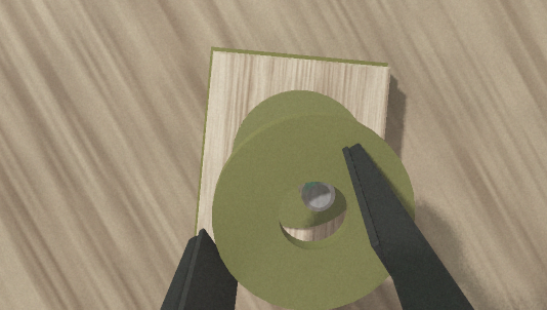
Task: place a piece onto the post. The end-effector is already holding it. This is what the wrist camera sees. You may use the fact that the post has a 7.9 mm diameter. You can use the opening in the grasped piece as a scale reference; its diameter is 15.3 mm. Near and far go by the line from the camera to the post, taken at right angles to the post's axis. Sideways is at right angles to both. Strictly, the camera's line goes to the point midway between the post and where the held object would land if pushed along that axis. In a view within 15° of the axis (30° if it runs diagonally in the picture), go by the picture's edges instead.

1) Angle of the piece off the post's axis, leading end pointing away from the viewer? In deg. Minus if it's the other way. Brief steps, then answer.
Leading end at [312, 208]
10 mm back along its center line: [318, 228]
If it were straight, that would be at [317, 221]
The difference has a component of 6.6 px away from the viewer
At about 4.96 px/mm, that's 6.6 / 4.96 = 1.3 mm
Its back end leans asin(1.3 / 10) = 7° that way, so its leading end points toward the viewer
Answer: -7
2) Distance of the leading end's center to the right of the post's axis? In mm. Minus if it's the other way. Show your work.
Leading end at [312, 208], post at [319, 195]
Gap along the axis ≈ 5.9 mm
Pushed straight on, it lands at [309, 201]
Its miss has a component of 11.4 px to the left
Scale that way ≈ 4.36 px/mm
Offset = 11.4 / 4.36 = 2.6 mm
Answer: -2.6
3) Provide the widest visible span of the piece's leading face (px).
198 px
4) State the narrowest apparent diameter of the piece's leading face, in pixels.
186 px
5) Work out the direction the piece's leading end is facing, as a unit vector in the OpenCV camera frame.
[-0.06, -0.14, 0.99]
